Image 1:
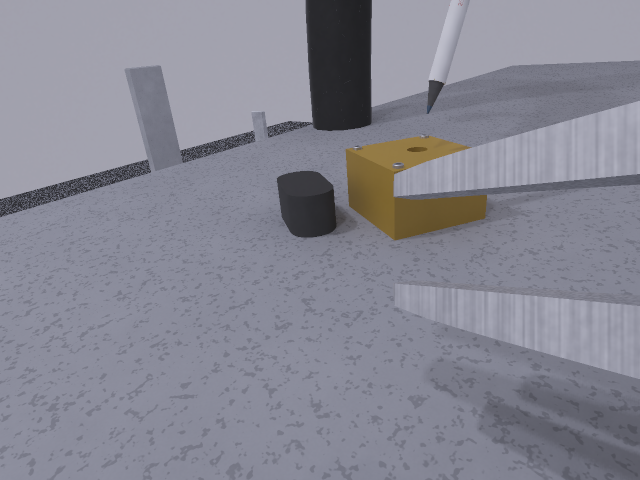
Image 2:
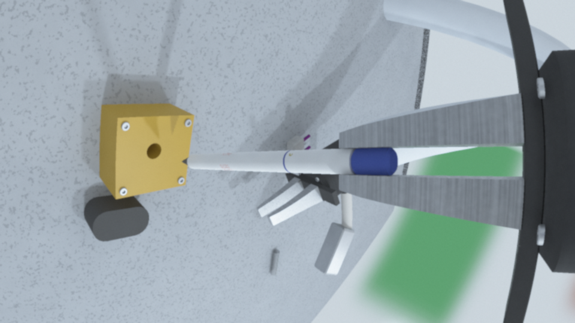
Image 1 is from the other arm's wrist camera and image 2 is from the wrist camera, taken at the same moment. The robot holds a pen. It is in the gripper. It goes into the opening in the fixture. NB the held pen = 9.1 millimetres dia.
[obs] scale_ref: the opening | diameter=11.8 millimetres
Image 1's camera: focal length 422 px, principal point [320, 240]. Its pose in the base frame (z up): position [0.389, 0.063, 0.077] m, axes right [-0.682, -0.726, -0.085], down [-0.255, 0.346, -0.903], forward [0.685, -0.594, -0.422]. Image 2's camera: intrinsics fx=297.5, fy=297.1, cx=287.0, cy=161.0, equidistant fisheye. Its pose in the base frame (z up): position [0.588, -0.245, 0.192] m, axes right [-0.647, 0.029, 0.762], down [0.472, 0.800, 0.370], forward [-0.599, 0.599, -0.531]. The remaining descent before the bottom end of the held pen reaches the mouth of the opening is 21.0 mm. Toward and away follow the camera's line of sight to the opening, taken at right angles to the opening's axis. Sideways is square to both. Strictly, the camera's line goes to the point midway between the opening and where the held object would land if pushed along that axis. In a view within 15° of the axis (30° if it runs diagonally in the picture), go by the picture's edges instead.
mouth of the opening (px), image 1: [417, 149]
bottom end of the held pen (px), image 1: [427, 113]
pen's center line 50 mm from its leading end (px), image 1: [456, 13]
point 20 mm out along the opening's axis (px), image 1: [417, 113]
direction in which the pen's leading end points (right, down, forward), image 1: [-0.24, 0.95, 0.19]
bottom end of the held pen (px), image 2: [182, 161]
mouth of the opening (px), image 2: [154, 151]
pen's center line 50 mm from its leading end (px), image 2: [223, 161]
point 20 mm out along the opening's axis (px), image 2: [167, 161]
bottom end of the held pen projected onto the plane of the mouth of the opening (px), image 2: [167, 150]
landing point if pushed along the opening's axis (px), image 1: [426, 153]
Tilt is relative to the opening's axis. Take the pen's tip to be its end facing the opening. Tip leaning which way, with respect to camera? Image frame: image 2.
Away from the camera.
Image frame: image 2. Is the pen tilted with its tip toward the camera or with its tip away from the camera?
It's tilted 19° with its tip away from the camera.
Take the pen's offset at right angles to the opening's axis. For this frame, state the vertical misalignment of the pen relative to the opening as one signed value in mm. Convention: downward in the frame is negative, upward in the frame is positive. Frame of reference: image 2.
+5.8 mm
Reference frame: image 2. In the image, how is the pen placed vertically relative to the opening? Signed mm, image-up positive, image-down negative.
+5.8 mm
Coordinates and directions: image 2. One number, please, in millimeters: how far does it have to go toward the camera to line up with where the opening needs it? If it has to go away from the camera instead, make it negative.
+9.1 mm
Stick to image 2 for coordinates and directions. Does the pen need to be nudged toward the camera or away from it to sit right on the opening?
Toward it
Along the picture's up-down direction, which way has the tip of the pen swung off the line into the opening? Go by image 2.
Downward
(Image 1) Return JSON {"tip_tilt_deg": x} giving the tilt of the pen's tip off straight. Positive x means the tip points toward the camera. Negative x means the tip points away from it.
{"tip_tilt_deg": 18}
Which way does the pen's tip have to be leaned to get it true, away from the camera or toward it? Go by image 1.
Away
